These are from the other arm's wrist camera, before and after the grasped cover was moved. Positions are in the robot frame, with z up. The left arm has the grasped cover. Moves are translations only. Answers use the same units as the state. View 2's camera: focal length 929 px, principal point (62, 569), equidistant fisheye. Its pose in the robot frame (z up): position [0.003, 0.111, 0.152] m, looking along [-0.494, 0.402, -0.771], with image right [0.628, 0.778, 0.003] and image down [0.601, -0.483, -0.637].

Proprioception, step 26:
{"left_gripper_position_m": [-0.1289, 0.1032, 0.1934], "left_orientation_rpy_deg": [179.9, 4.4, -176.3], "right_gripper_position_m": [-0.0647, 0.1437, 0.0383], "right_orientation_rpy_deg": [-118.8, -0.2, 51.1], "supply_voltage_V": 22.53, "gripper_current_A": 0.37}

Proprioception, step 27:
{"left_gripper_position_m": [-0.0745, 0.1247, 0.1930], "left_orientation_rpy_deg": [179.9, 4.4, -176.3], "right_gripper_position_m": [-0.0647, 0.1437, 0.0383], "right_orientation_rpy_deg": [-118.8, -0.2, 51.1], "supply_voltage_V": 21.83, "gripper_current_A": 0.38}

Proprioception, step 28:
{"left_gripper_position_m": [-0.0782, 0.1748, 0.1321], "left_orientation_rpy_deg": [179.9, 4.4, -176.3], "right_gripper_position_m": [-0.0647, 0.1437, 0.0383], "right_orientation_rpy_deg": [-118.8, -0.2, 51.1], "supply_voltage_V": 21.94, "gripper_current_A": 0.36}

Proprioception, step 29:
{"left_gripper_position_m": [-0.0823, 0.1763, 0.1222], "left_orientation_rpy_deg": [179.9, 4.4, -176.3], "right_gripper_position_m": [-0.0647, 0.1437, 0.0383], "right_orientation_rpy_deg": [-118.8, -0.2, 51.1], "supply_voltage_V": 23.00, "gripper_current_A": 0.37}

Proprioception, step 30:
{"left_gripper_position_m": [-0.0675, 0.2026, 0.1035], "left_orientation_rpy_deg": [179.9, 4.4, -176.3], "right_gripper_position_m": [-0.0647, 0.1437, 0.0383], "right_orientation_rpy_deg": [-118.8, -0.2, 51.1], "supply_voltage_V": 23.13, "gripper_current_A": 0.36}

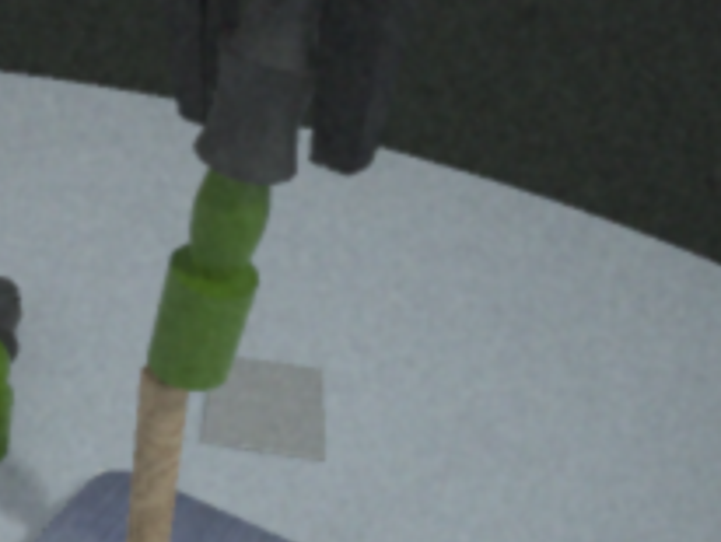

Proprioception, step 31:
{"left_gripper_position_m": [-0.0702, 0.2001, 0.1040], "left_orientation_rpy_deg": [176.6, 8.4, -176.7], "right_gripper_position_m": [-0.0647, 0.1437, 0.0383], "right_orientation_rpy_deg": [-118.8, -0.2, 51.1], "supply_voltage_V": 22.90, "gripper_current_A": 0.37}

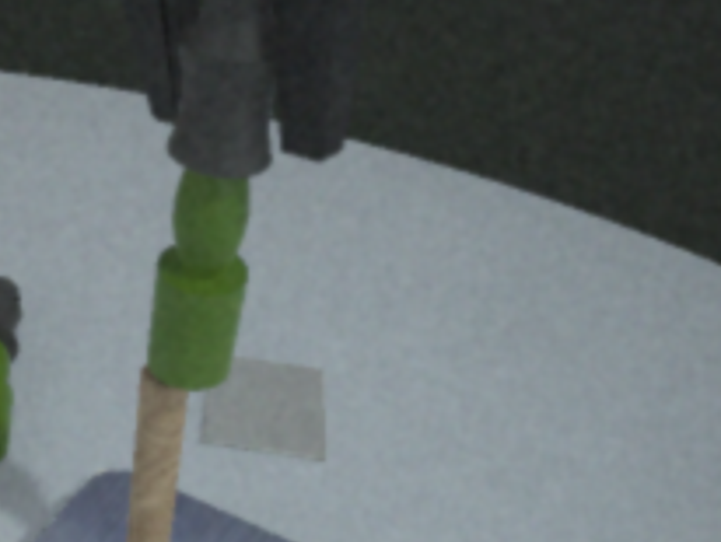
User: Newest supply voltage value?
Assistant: 22.90 V
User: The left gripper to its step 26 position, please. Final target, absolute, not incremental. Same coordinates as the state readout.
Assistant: [-0.1289, 0.1032, 0.1934]
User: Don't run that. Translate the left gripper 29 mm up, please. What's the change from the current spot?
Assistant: [0.0000, 0.0000, 0.0290]
